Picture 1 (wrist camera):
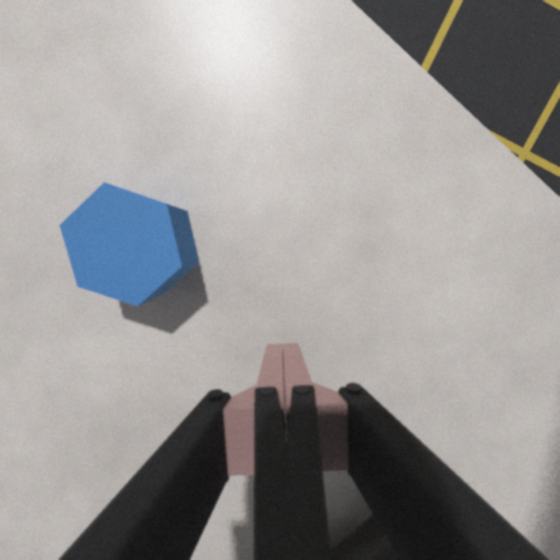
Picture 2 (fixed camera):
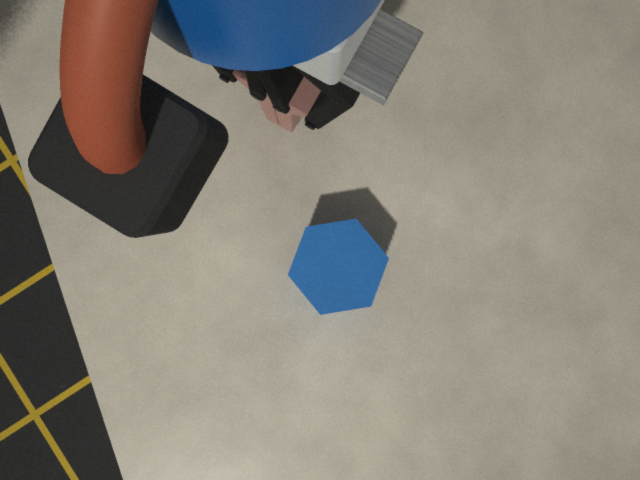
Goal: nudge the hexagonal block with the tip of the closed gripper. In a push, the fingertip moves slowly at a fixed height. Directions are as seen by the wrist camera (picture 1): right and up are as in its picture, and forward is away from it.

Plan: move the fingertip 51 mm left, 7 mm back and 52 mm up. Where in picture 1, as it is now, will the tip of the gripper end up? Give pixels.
(165, 250)

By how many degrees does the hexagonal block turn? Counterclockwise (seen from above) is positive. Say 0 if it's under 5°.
24
